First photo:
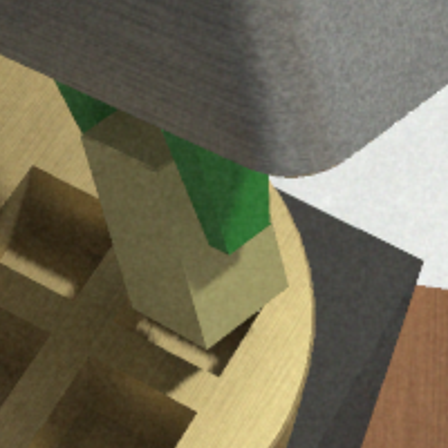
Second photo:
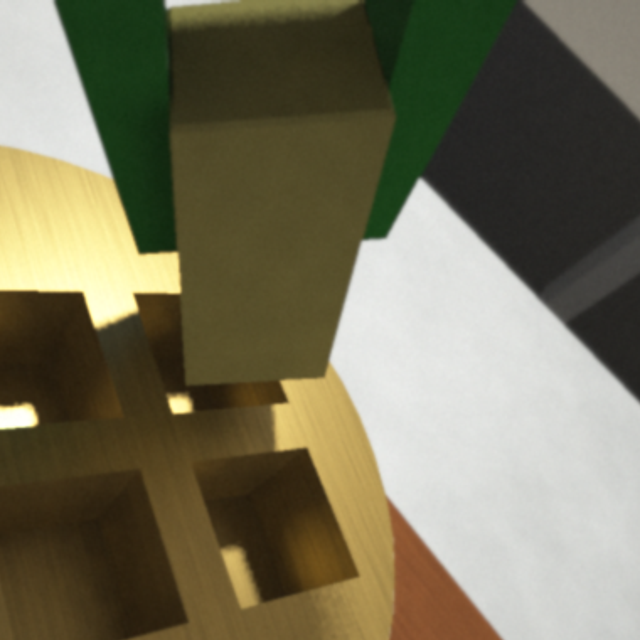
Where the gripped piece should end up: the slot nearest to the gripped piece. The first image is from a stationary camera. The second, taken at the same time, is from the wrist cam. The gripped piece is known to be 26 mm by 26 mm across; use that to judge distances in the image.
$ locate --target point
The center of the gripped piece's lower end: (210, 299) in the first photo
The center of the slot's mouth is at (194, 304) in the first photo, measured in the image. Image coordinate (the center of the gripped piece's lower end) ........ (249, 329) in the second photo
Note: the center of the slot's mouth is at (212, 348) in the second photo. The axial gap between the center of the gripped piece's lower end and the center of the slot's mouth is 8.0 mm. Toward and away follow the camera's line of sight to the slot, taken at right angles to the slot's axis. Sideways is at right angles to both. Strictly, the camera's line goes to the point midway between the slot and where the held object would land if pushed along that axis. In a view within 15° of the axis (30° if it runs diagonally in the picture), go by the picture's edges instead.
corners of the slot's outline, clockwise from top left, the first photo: (170, 235), (275, 288), (219, 377), (112, 321)
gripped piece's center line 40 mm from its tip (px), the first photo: (172, 161)
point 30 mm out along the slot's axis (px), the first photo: (206, 236)
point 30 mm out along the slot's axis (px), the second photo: (293, 241)
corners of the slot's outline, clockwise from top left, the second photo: (131, 291), (244, 294), (289, 403), (173, 413)
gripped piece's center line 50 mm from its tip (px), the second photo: (271, 60)
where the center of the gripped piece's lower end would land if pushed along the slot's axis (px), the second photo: (230, 353)
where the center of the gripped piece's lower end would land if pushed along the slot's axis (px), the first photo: (207, 316)
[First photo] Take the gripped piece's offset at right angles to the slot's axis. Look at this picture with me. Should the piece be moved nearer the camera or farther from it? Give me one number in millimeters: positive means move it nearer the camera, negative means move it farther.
-2.6 mm
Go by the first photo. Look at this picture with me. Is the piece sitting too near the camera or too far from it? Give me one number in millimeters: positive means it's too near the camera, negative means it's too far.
+2.6 mm
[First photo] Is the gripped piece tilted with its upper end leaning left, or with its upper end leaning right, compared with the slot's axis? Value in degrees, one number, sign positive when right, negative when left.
-20
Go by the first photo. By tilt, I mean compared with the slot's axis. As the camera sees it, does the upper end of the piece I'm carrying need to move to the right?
Yes
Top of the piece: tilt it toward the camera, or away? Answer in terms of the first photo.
Toward
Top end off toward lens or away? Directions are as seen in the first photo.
away
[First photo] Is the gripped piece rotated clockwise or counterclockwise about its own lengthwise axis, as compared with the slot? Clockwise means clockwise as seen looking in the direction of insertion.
clockwise
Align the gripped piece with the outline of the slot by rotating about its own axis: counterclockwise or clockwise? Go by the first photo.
counterclockwise
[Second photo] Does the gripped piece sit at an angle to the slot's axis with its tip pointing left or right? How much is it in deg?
right, 23 deg
